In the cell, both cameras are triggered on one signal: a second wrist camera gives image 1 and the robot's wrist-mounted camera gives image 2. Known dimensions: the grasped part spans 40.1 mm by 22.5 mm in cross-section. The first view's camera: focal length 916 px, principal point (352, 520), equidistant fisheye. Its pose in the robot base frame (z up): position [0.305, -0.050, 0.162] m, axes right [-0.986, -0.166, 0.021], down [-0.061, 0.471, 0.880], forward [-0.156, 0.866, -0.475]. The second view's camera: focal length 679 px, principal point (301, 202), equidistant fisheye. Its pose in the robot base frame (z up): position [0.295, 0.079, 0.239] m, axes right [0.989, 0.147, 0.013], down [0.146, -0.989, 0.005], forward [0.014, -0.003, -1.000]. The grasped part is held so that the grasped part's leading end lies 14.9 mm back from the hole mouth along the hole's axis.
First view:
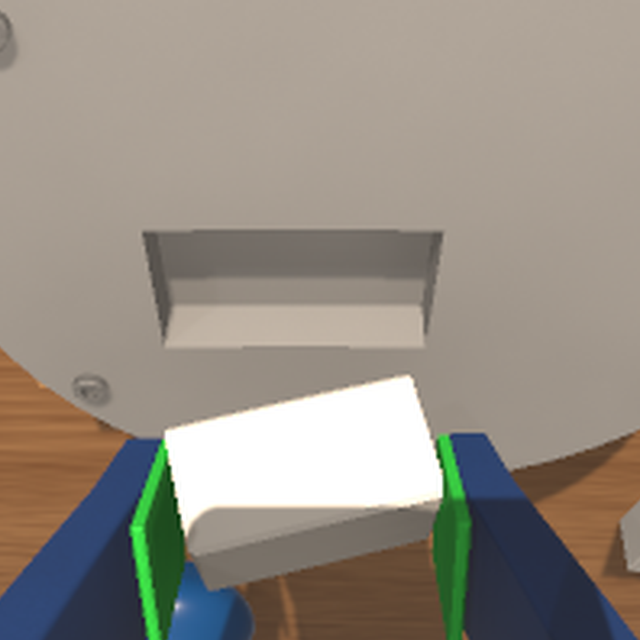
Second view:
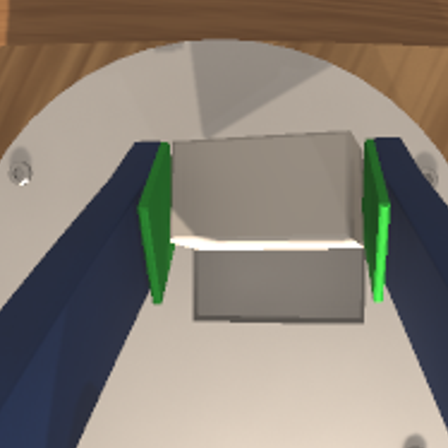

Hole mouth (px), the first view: (293, 291)
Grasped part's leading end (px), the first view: (289, 428)
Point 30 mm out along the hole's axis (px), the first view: (290, 446)
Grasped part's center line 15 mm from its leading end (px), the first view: (310, 509)
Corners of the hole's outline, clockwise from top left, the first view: (142, 231), (444, 231), (425, 347), (164, 347)
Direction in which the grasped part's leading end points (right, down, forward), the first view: [-0.25, -0.92, 0.31]
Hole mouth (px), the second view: (278, 270)
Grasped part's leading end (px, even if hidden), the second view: (281, 203)
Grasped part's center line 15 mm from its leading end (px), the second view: (264, 192)
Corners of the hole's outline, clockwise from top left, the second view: (193, 214), (366, 217), (364, 324), (192, 321)
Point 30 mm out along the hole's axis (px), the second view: (276, 284)
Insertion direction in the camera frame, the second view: [-0.01, 0.00, 1.00]
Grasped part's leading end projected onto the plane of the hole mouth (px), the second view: (282, 202)
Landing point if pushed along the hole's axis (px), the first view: (290, 359)
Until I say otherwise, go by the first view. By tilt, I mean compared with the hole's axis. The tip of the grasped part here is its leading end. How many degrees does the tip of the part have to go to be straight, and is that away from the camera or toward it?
9°, away from the camera
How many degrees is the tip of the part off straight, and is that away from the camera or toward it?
9°, toward the camera
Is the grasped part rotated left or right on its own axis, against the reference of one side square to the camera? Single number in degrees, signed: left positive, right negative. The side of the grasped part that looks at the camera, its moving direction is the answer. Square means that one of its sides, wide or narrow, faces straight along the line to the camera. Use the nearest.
-4
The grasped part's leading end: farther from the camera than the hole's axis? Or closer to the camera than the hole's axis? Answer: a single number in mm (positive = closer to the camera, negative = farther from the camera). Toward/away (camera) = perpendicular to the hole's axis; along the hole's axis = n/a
-17.7
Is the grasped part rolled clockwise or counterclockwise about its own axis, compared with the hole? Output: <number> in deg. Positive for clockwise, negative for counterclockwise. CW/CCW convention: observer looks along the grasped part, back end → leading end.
-2
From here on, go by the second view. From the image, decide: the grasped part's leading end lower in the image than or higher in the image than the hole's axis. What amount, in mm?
17.7 mm higher
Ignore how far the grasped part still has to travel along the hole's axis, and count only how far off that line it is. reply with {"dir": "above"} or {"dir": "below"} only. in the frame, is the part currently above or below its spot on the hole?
{"dir": "above"}
